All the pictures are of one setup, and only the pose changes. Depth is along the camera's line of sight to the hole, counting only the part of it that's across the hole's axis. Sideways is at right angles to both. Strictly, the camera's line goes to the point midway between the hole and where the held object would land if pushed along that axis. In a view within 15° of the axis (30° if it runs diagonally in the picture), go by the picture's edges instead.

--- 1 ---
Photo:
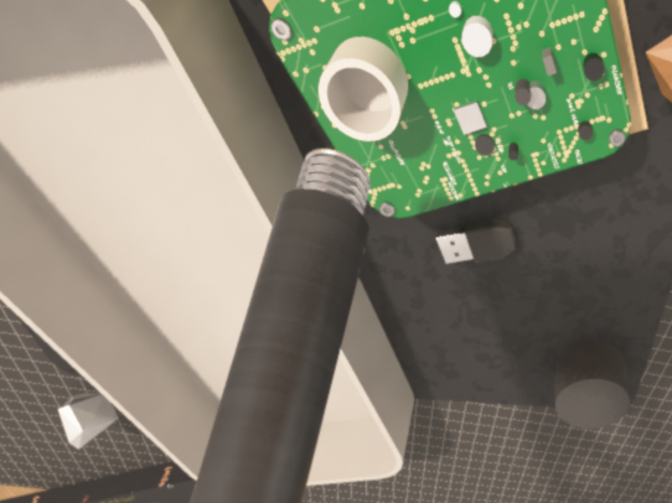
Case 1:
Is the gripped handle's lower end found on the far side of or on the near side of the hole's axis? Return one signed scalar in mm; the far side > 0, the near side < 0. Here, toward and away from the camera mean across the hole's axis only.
5.7

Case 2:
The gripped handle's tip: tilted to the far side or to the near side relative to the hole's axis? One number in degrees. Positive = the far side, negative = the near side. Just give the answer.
-19.2

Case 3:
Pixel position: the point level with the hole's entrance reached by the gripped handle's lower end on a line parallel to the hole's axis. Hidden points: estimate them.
[358, 123]

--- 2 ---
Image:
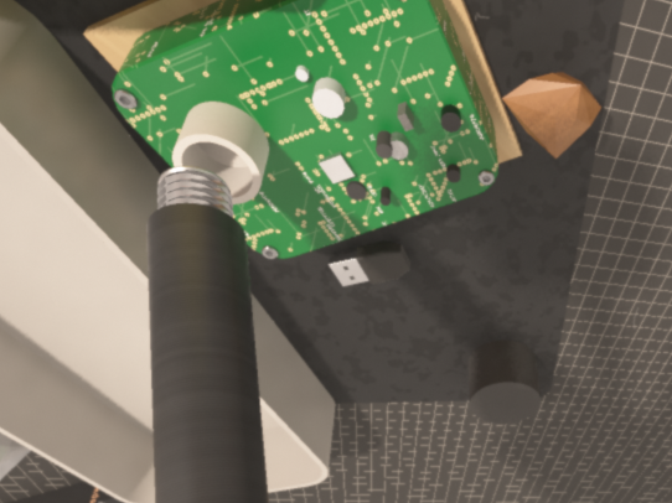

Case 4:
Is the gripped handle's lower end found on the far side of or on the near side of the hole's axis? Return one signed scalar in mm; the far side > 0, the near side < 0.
-4.2

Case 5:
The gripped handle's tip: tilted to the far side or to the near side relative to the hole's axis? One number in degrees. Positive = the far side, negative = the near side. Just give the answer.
-2.9

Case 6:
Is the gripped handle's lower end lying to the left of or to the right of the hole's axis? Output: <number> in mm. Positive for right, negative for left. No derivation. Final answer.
-3.3

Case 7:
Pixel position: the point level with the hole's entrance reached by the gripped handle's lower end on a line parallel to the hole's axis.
[208, 152]

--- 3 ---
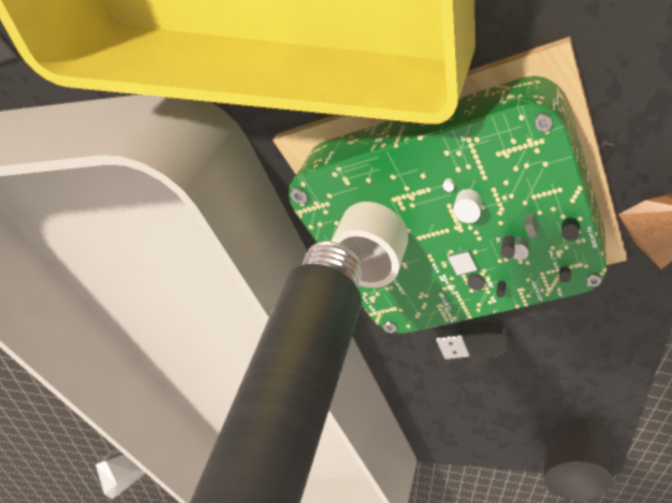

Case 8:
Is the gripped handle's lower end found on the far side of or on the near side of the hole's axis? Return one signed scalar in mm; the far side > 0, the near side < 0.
-1.2

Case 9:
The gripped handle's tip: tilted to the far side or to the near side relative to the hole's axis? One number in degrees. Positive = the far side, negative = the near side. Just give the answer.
1.7

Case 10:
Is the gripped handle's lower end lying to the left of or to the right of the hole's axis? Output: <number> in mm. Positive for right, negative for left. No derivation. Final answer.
-7.0

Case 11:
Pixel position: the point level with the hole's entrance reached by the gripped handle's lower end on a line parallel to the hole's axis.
[342, 246]

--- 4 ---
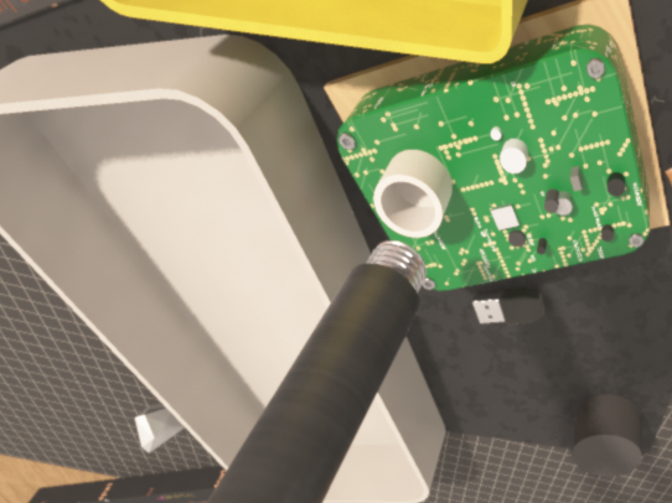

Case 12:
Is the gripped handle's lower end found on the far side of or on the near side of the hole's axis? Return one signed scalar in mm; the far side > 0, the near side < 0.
2.6

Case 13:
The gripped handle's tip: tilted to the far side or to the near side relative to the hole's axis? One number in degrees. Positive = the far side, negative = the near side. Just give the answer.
-2.7

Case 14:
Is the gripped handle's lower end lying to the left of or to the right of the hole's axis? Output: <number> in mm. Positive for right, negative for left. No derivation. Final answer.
4.5

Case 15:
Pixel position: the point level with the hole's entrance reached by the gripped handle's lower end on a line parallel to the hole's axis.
[419, 221]
